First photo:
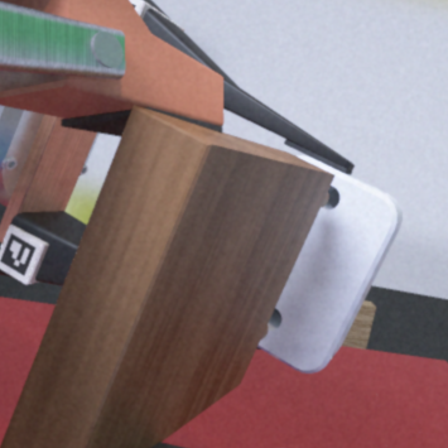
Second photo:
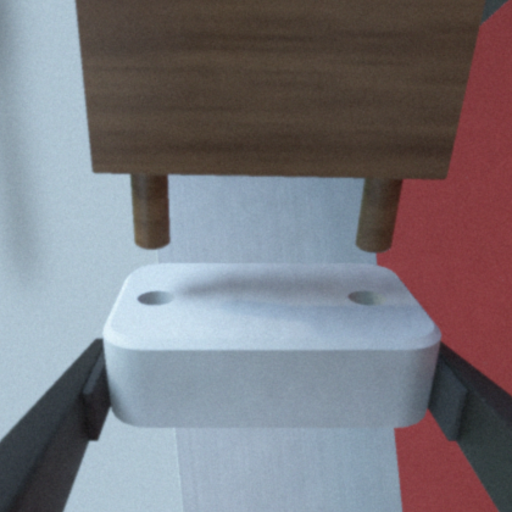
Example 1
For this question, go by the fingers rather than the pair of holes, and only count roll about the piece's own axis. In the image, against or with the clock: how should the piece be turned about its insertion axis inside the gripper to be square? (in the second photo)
against the clock

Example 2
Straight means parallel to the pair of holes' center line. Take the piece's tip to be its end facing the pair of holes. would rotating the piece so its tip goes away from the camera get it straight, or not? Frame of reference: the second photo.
no

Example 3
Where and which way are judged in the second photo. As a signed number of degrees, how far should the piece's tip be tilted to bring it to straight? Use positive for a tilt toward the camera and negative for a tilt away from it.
+3.0°

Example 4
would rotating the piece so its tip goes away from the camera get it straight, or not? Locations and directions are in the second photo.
no
